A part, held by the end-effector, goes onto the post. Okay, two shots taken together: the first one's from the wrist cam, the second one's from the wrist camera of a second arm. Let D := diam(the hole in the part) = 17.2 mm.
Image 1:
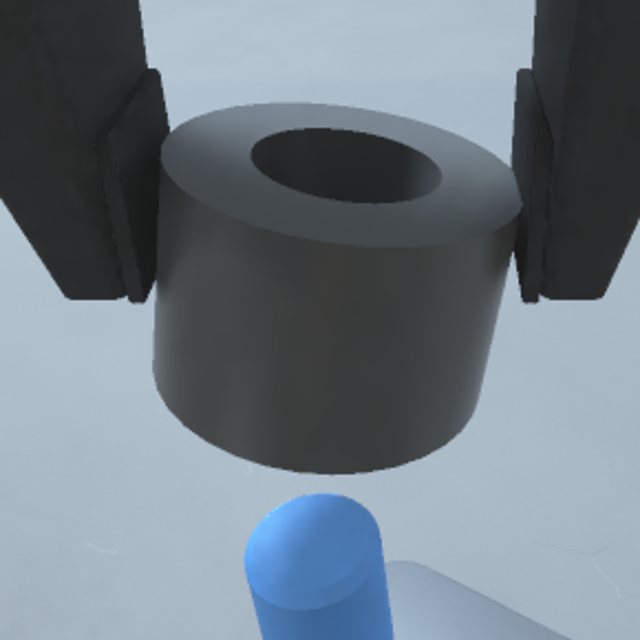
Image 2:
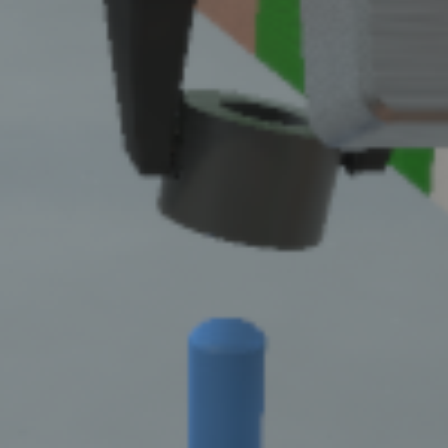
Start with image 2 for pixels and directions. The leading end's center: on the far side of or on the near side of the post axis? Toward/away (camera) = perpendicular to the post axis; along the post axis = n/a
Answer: far side
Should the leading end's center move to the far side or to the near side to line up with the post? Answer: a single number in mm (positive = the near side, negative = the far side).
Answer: 5
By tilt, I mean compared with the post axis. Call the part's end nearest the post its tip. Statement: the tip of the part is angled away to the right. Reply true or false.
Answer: false
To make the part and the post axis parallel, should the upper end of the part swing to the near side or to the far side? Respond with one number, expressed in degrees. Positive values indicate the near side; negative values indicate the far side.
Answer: 9
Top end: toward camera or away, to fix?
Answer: toward
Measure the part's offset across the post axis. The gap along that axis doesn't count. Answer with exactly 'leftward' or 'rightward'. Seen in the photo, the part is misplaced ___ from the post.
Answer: rightward
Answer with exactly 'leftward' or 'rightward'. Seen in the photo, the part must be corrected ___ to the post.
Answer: leftward
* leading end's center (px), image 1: (320, 362)
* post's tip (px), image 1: (311, 539)
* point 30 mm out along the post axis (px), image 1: (268, 313)
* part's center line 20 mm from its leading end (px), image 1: (345, 178)
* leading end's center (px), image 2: (239, 223)
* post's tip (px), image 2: (227, 331)
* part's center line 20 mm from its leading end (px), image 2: (261, 121)
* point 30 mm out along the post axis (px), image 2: (231, 185)
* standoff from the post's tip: 20 mm
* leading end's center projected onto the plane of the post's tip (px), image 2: (236, 319)
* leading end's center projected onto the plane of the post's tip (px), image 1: (343, 504)
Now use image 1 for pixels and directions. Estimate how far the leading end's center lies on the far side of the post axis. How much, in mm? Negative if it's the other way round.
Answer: 4
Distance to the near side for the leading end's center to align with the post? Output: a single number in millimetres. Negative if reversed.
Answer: 4
